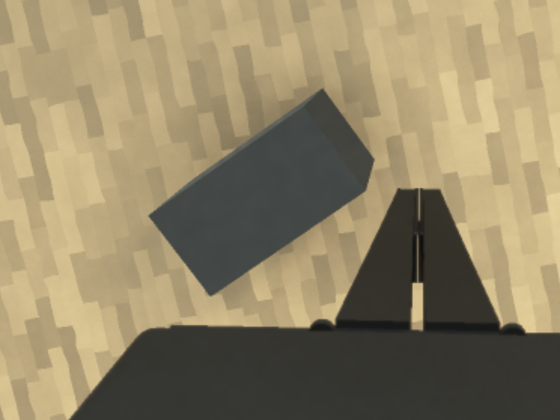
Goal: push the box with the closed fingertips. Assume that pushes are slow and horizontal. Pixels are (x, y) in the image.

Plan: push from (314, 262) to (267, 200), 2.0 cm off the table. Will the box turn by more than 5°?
Yes.
